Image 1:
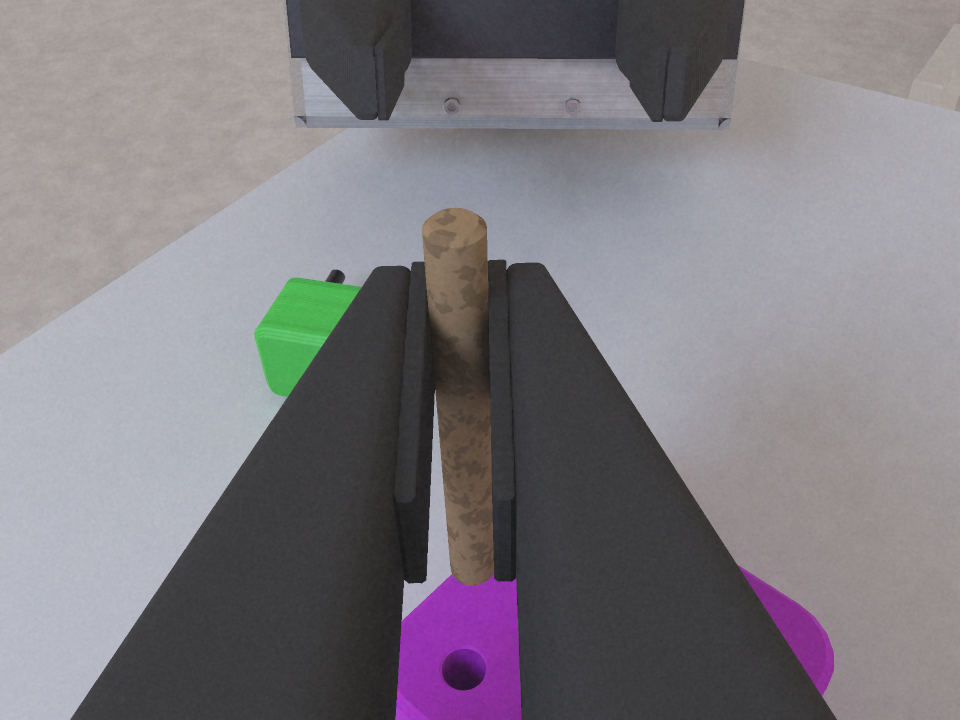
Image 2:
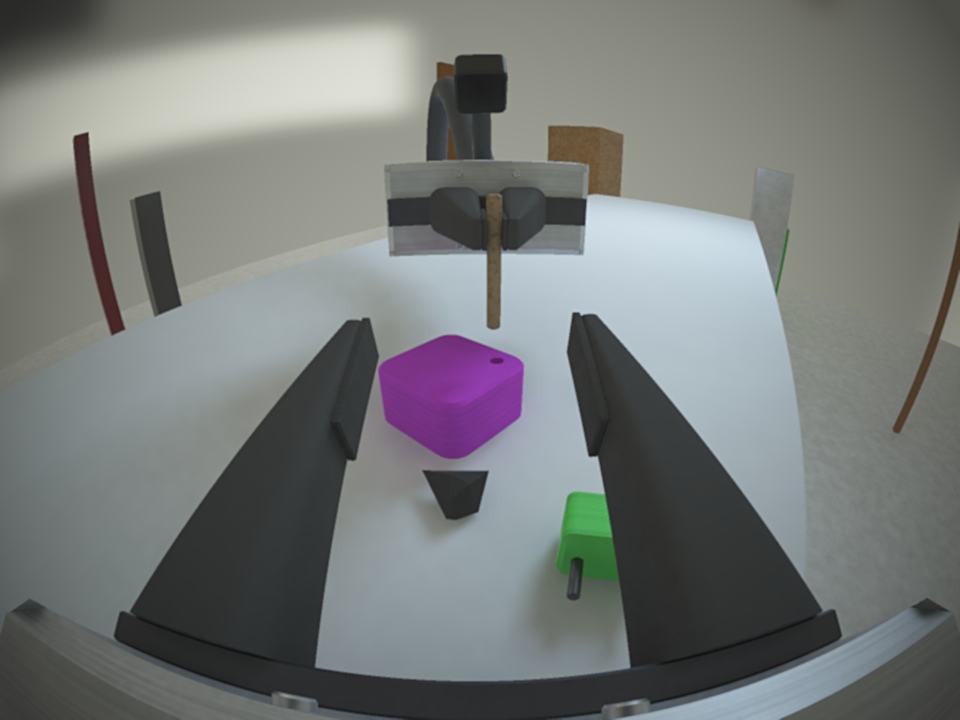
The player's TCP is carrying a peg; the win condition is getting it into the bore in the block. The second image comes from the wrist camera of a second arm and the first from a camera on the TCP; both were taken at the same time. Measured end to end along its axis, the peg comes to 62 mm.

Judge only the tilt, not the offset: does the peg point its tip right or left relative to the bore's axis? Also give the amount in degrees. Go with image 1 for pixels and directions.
0°

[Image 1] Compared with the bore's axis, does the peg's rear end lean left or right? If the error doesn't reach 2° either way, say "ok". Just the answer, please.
ok

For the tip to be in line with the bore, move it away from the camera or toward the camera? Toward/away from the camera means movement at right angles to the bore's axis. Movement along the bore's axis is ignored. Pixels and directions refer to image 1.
Toward

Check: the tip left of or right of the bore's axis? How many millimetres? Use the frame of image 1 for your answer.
Right, 2.4 mm

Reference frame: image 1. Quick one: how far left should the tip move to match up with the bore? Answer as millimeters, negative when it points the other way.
2.4

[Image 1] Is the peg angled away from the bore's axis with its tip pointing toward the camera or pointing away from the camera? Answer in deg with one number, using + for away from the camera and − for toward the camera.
0
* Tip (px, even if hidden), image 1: (472, 569)
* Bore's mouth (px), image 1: (463, 667)
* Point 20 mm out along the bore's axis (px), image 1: (458, 599)
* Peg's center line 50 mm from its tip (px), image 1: (458, 310)
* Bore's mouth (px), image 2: (496, 360)
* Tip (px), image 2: (493, 327)
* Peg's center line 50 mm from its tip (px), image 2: (494, 221)
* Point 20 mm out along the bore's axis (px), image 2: (497, 323)
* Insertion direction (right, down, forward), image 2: [0.00, 0.88, 0.47]
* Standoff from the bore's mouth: 20.0 mm
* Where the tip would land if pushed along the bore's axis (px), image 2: (493, 365)
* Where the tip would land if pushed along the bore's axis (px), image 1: (476, 638)
